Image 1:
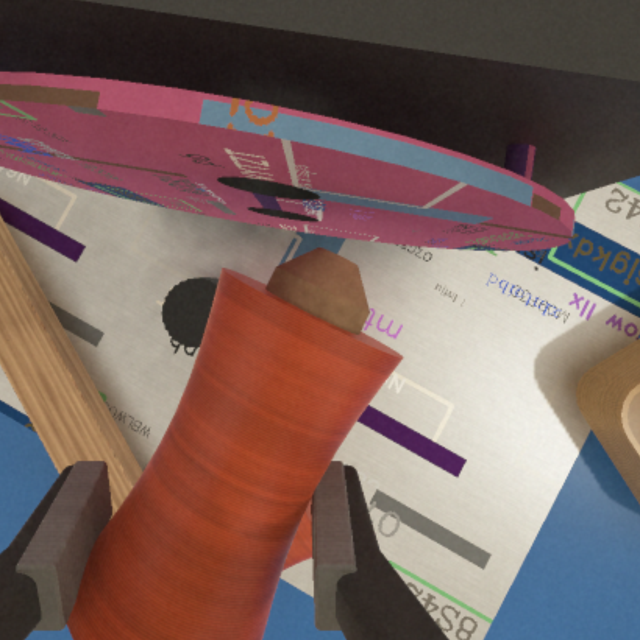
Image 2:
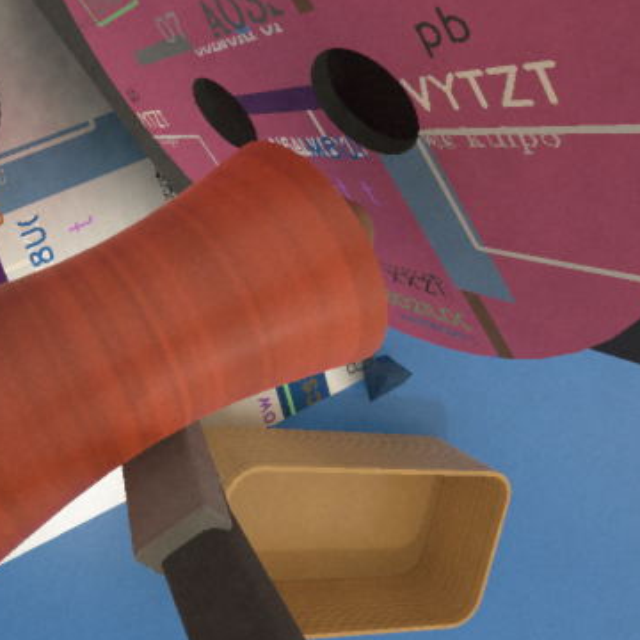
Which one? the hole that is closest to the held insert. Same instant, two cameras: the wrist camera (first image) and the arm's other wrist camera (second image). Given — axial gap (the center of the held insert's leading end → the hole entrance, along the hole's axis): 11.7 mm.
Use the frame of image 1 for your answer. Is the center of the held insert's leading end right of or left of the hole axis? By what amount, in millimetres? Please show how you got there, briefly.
Tip at (338, 256), hole at (268, 189)
Gap along the axis ≈ 11.7 mm
Pushed straight in, it lands at (347, 202)
Its miss has a component of 79.8 px right
Scale that way ≈ 4.68 px/mm
Offset = 79.8 / 4.68 = 17.1 mm
Answer: right, 17.1 mm
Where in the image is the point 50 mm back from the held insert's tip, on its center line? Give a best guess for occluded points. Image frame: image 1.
(233, 472)
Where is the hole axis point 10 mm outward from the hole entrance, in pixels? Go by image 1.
(260, 235)
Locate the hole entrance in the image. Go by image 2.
(361, 103)
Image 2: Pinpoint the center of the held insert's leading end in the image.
(355, 222)
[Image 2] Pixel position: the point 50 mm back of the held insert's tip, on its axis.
(109, 349)
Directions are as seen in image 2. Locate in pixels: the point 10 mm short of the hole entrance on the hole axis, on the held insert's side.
(319, 141)
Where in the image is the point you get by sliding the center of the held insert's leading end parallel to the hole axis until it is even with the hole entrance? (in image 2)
(401, 180)
